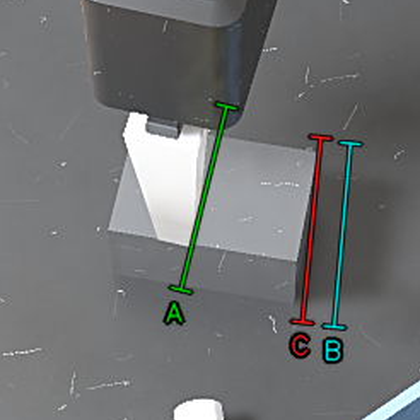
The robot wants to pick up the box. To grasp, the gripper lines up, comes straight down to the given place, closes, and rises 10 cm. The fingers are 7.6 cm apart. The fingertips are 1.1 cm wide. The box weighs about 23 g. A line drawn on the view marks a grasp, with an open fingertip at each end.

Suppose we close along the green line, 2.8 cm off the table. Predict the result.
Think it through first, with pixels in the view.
Open fingertips: (180, 289) and (226, 106)
Way in: clear.
The fingers overlap it by 0.3 cm from their tips.
Width at the pads: 4.4 cm
Once gripped, the pads press on it head-on.
Weight: about 23 g
Center of mass: (214, 213), 0.3 cm horizontally from the middle of where it's gripped
The pads can hold that.
Answer: It's held firmly, and lifts cleanly.
